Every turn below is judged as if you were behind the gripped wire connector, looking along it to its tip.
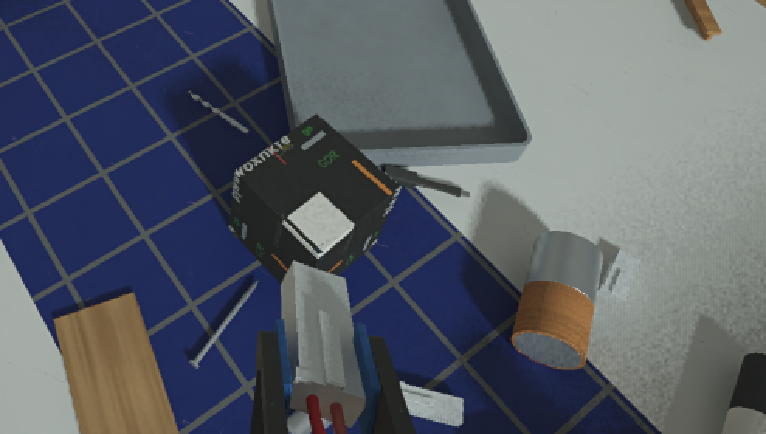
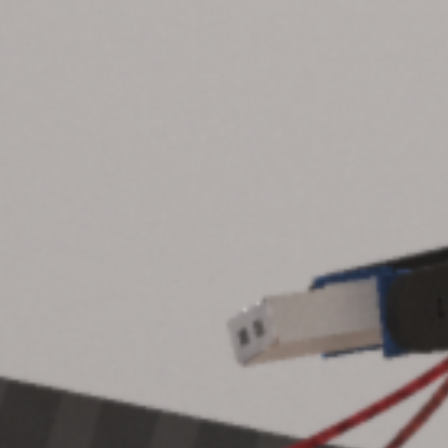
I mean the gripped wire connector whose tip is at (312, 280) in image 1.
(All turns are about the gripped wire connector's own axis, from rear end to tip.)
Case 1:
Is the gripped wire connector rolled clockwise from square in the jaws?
yes
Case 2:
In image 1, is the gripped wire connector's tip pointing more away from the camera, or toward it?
away
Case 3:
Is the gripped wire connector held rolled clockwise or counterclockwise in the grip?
clockwise
